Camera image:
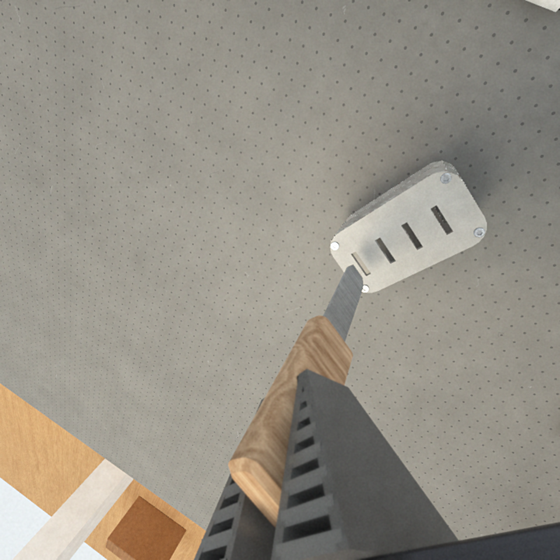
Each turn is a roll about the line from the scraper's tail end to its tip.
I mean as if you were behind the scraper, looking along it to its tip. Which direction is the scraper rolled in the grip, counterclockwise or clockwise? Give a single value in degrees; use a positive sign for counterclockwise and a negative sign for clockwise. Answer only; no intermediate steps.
-10.9
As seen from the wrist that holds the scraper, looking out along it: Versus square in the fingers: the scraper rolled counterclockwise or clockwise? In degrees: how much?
clockwise, 10.9°
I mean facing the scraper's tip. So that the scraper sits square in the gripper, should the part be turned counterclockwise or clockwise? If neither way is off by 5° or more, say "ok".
clockwise
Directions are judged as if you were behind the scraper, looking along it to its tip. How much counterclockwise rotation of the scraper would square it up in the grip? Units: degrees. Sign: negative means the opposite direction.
10.9
